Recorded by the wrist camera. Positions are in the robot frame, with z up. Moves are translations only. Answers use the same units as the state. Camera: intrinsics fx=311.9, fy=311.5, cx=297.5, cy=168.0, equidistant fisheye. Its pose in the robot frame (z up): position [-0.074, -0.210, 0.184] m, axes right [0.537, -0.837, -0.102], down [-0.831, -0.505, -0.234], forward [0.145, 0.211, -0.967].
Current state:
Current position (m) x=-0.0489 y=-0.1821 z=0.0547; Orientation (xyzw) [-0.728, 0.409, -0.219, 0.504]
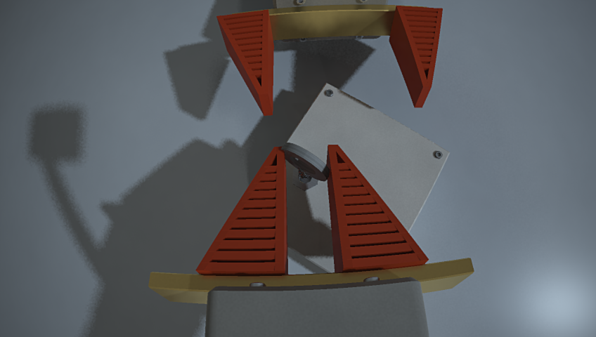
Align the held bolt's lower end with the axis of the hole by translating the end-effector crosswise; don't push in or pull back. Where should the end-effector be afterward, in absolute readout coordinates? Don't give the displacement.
x=-0.0489 y=-0.1818 z=0.0547

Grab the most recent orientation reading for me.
[-0.728, 0.409, -0.219, 0.504]

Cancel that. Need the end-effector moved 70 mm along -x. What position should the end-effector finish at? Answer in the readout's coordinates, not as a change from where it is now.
x=-0.1189 y=-0.1821 z=0.0547
